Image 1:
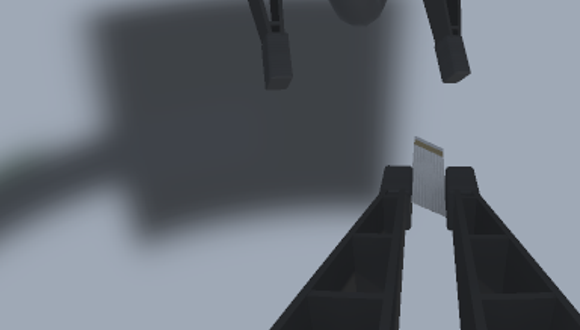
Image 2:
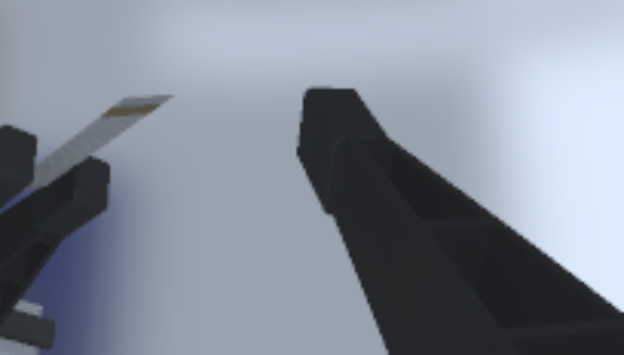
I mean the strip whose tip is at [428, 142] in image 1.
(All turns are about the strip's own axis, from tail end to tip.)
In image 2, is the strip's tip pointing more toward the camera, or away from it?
Toward

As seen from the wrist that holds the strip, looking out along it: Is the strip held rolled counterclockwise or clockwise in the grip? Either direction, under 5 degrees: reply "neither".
Clockwise
